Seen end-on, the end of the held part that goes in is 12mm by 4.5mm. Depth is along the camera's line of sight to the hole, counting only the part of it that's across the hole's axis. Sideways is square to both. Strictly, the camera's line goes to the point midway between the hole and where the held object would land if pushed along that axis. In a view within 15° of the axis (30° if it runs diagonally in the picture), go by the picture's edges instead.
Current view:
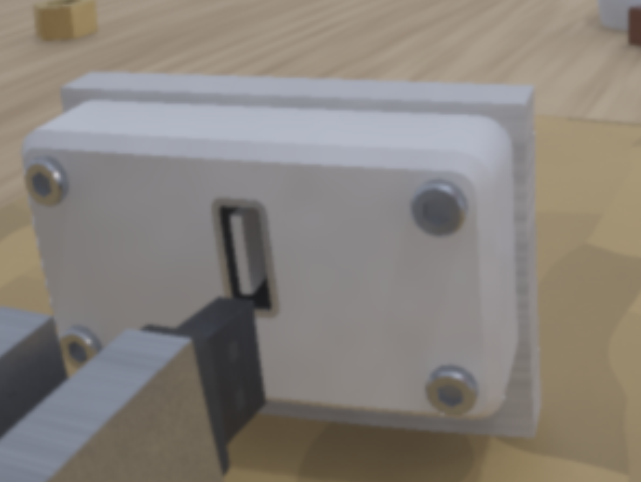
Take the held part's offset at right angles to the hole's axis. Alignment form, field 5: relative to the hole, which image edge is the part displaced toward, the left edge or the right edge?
Right edge

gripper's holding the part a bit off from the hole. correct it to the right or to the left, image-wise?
to the left

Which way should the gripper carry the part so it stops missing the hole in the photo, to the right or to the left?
It should carry it to the left.

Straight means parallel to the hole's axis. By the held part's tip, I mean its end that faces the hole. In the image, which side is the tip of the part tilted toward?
Right

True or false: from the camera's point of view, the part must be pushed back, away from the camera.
False

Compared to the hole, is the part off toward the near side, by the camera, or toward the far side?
Toward the far side, 3.1 mm.
